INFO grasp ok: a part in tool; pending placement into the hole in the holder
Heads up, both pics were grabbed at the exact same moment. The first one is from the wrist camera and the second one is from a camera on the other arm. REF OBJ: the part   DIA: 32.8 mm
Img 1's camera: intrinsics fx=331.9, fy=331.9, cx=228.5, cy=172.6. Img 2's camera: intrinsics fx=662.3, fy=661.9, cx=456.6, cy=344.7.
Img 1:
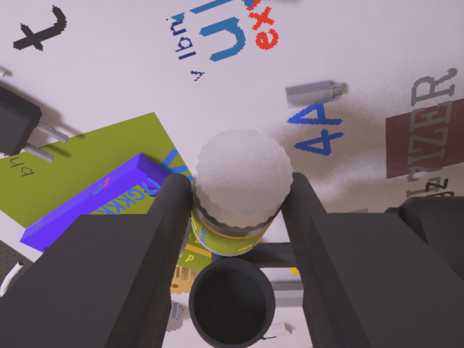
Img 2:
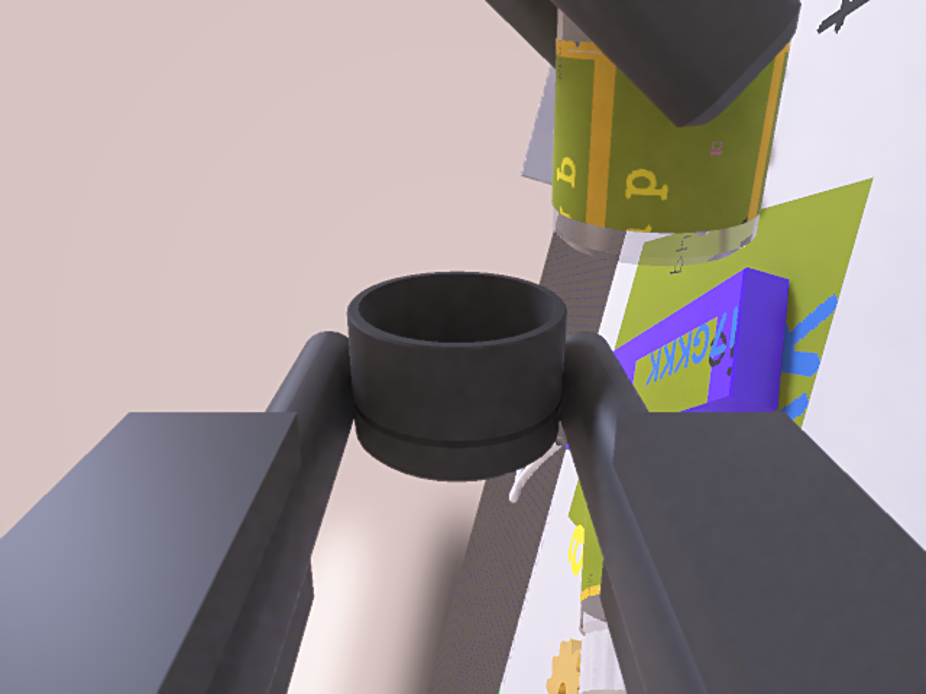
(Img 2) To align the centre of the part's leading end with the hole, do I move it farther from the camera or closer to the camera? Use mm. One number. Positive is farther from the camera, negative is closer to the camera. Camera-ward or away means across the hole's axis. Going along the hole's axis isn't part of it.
-7

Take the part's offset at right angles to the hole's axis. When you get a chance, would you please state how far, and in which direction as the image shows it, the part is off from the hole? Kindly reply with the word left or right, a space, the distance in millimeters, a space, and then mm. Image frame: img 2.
right 32 mm

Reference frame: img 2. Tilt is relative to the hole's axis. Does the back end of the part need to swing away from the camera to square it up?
Yes

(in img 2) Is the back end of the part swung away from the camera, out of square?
No

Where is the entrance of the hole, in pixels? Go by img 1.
x=232, y=300

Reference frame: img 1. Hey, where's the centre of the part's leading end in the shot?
x=228, y=220

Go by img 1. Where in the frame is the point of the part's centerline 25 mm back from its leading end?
x=235, y=199

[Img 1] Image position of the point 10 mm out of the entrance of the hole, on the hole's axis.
x=233, y=297

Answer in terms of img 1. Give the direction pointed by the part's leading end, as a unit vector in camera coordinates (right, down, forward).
[-0.11, 0.45, 0.88]

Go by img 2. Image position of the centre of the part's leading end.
x=649, y=235

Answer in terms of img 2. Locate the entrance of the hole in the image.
x=457, y=303

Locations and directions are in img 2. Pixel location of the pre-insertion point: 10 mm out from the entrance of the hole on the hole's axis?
x=457, y=247

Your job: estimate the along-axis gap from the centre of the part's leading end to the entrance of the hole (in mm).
12

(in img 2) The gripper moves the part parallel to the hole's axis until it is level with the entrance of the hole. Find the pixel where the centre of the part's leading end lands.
x=641, y=299

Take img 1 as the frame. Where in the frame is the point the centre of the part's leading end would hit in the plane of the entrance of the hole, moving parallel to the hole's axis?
x=227, y=229

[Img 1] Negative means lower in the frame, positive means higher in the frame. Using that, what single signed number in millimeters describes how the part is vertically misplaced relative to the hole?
+32 mm
